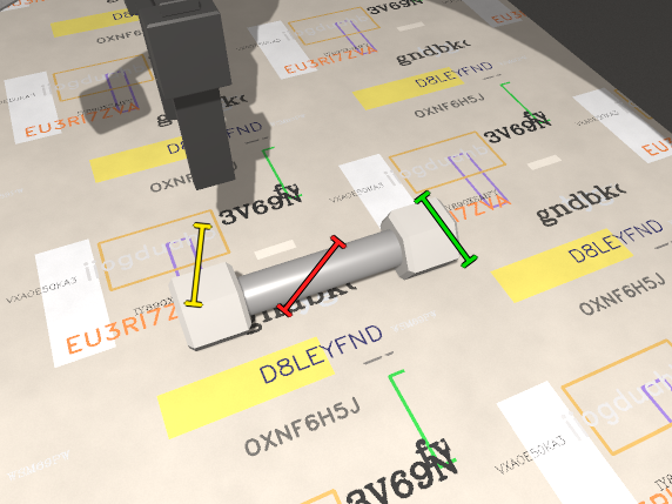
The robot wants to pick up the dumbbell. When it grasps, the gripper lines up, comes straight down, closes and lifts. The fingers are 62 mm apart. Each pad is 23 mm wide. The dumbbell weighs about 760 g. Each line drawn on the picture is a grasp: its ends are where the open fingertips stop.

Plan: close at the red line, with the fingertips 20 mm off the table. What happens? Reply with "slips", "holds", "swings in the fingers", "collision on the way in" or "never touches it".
collision on the way in
